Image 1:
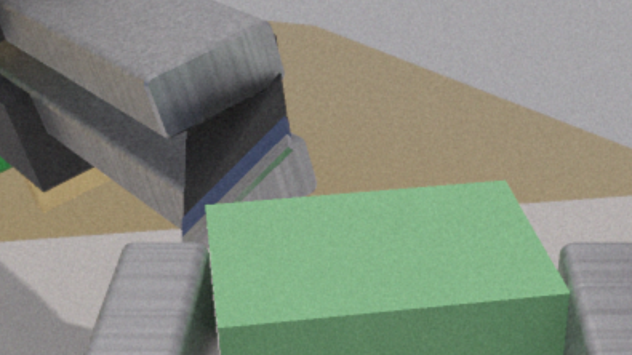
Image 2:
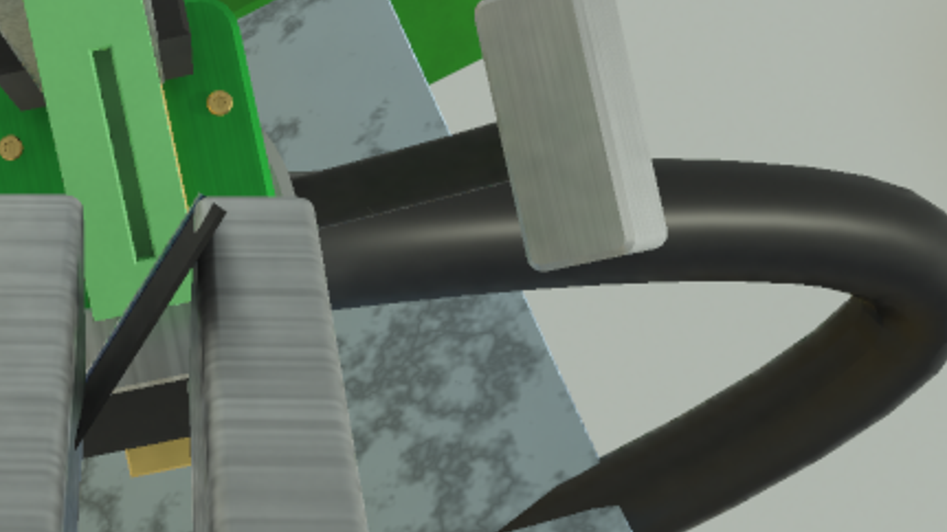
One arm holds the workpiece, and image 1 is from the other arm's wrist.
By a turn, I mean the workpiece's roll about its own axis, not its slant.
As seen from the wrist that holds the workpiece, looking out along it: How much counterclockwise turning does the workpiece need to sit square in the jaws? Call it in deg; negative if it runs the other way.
+32

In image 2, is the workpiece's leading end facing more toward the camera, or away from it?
Away

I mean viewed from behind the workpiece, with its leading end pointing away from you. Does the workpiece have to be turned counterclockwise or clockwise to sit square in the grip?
Counterclockwise

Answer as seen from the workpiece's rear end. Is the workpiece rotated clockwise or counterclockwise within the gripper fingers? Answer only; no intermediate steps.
Clockwise
